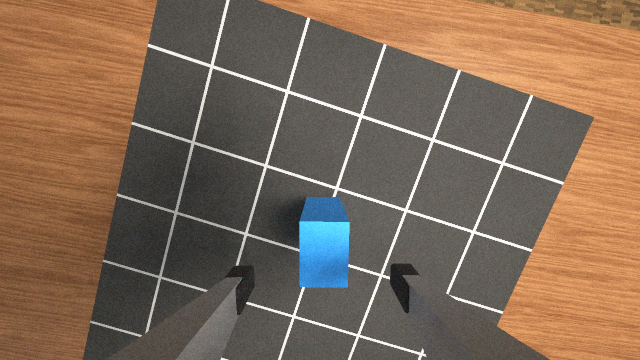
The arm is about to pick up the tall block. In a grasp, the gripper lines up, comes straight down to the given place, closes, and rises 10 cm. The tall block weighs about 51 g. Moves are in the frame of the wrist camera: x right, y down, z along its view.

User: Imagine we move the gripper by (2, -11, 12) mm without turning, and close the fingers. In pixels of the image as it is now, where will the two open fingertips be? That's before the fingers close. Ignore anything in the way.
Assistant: (264, 244) and (385, 242)

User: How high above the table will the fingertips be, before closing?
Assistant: 64 mm

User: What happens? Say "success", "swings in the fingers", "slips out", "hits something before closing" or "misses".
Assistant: misses

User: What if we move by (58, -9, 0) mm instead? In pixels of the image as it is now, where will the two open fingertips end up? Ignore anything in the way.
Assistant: (383, 256) and (518, 254)

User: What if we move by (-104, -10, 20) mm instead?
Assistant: (75, 242) and (187, 240)

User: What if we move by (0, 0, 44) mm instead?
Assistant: (274, 246) and (368, 245)

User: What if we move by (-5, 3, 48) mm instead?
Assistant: (267, 249) and (359, 248)

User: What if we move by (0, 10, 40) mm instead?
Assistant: (273, 264) and (370, 263)

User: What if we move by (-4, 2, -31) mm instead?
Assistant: (212, 326) and (409, 324)

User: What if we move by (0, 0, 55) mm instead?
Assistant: (277, 242) and (365, 241)
